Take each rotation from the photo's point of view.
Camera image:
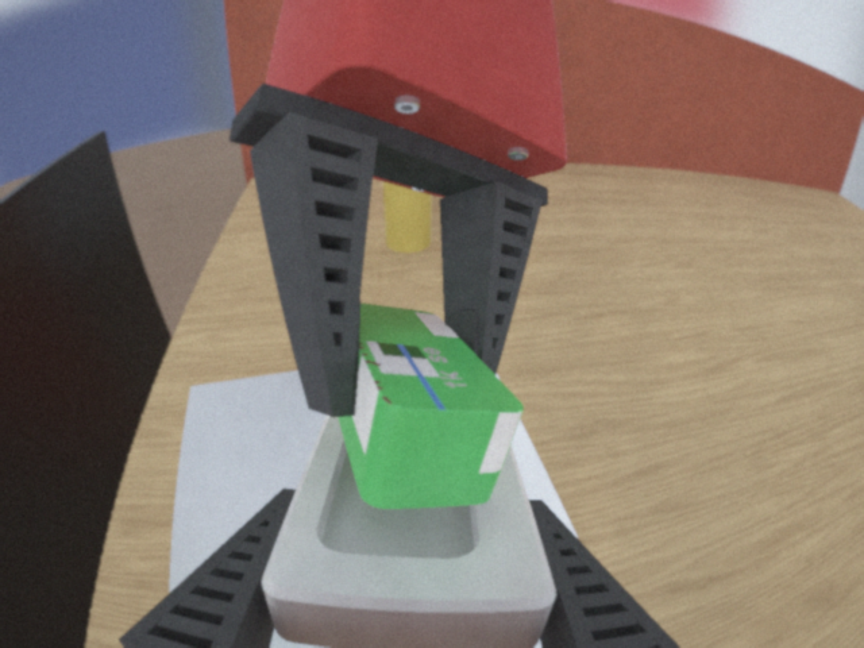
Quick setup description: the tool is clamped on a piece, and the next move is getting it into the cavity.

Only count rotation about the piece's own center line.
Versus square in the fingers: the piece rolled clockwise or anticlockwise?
clockwise
